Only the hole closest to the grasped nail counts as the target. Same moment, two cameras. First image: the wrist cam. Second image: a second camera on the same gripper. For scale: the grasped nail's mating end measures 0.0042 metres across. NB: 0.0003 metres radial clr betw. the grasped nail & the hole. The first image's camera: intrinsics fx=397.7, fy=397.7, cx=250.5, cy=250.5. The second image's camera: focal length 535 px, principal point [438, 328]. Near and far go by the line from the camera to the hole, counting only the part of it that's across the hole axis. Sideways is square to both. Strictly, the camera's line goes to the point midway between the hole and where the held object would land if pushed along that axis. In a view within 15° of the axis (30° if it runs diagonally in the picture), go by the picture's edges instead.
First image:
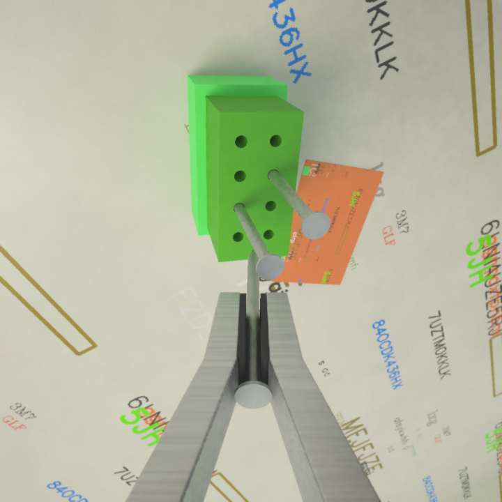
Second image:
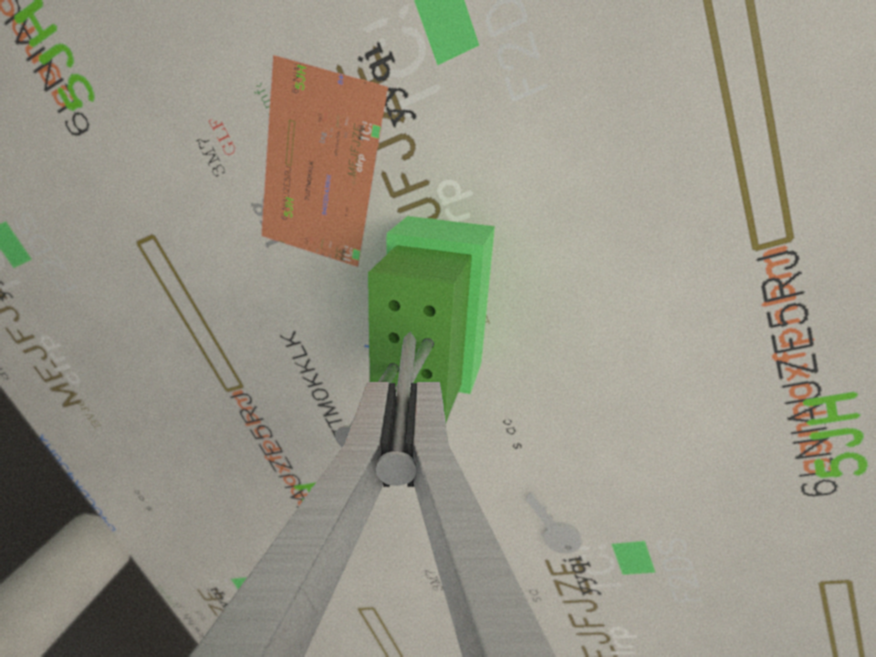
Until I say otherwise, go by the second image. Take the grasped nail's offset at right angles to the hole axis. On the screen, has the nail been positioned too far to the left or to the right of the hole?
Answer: It has been positioned too far to the left.
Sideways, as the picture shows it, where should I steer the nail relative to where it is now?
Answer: Further right
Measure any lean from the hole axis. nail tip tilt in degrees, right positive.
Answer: -14
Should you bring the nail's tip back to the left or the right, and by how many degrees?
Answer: The right, 14°
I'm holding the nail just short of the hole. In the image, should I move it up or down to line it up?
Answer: up
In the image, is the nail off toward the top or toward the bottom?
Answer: Bottom
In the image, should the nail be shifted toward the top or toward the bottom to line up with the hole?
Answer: Toward the top
